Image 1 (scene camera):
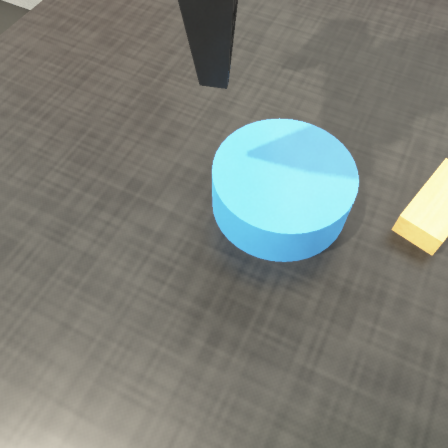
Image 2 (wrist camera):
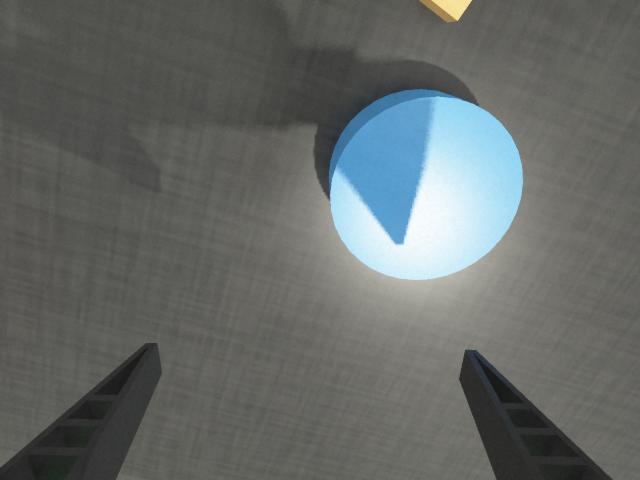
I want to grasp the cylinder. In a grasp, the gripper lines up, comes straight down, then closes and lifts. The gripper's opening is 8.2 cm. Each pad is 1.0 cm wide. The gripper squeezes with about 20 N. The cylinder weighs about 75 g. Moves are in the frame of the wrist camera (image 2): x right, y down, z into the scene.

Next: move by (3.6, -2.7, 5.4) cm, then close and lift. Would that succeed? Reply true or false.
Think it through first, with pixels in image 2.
Open fingertips: (301, 251) and (507, 256)
Their height above the table: 1.2 cm
Way in: clear.
The fingers overlap it by 1.2 cm from their tips.
They meet a corner or a slope.
That's too steep for friction to hold.
Answer: false

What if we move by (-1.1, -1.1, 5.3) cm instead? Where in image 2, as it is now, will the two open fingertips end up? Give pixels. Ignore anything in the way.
(182, 292) and (390, 297)

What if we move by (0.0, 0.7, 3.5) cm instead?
(197, 349) and (429, 354)
